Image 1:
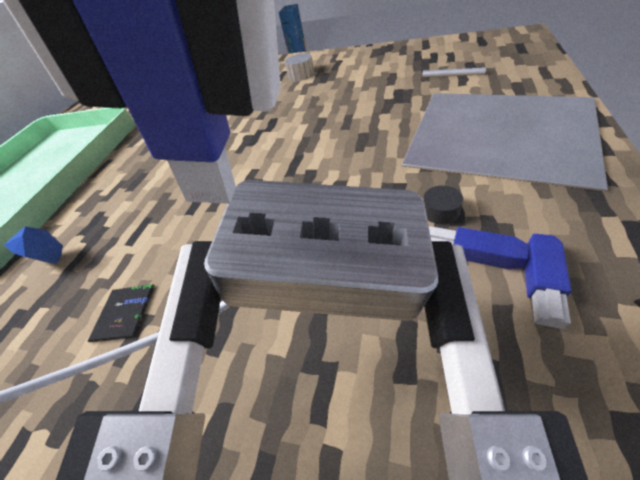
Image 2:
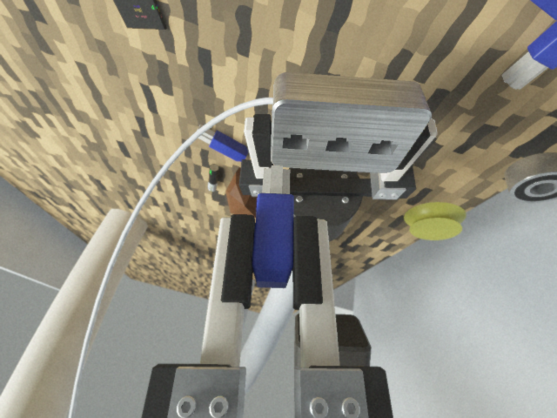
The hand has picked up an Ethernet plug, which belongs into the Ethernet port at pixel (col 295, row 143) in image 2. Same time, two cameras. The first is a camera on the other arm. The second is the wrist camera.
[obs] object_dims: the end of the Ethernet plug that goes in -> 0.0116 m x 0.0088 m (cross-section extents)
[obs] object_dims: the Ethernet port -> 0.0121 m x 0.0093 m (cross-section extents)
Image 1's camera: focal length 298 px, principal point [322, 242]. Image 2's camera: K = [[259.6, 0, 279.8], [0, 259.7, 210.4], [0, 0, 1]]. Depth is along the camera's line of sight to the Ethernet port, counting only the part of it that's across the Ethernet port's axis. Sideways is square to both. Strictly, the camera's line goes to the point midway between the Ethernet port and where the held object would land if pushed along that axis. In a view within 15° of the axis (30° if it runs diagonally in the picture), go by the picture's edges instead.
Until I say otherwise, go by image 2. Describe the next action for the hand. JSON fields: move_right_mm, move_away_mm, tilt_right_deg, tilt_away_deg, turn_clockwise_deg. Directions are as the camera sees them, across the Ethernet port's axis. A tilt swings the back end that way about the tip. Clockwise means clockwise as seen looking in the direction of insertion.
{"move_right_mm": 8.3, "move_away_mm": -2.8, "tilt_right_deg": 0, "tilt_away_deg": 0, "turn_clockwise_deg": 1}
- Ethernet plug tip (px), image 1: [212, 194]
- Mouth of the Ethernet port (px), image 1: [254, 226]
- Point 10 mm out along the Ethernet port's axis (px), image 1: [248, 203]
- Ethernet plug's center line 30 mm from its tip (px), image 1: [168, 77]
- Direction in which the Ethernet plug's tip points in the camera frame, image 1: [-0.01, 0.62, 0.78]
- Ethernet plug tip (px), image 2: [276, 173]
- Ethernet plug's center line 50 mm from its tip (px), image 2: [271, 283]
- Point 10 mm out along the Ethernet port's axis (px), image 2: [295, 160]
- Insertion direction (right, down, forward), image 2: [0.03, -0.87, 0.50]
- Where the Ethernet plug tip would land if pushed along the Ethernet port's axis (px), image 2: [278, 147]
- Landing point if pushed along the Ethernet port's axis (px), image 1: [225, 232]
